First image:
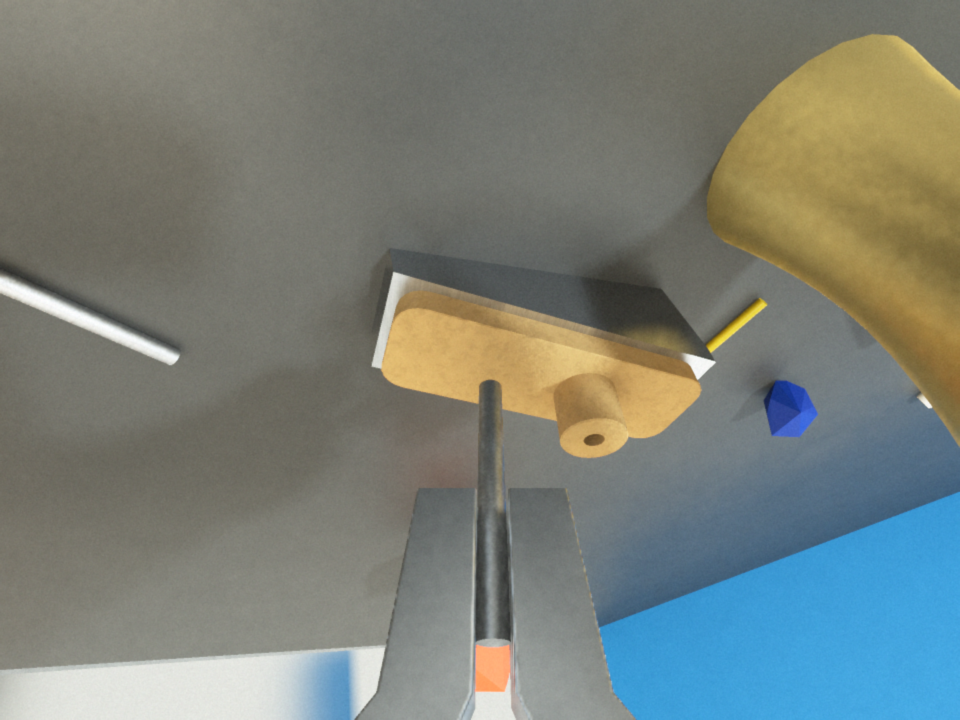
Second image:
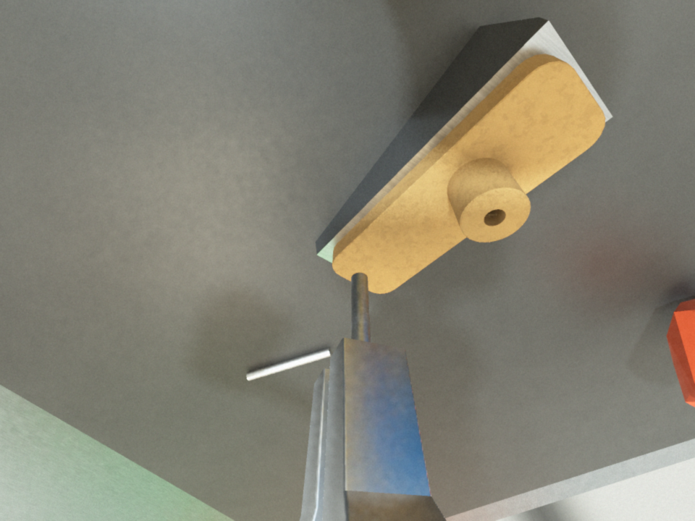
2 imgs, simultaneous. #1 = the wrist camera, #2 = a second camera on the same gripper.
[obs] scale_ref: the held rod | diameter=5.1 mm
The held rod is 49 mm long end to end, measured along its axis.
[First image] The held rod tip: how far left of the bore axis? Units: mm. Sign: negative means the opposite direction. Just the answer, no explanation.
23.9
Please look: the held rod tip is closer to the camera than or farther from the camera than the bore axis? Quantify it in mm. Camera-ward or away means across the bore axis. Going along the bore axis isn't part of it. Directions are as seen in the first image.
34.6 mm closer
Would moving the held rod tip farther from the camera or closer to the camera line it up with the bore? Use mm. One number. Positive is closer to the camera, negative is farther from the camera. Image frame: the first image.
-34.6
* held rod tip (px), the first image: (490, 387)
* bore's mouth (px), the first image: (594, 440)
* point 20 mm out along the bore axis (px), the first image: (608, 507)
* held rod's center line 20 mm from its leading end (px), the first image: (491, 465)
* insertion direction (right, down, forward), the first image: [0.00, -0.70, 0.71]
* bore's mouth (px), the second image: (494, 217)
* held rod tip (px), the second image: (359, 278)
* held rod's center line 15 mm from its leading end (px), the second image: (360, 319)
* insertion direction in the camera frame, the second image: [0.00, -0.70, 0.72]
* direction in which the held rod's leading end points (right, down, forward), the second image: [0.00, -0.70, 0.71]
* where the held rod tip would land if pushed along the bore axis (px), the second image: (359, 263)
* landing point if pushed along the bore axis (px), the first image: (489, 367)
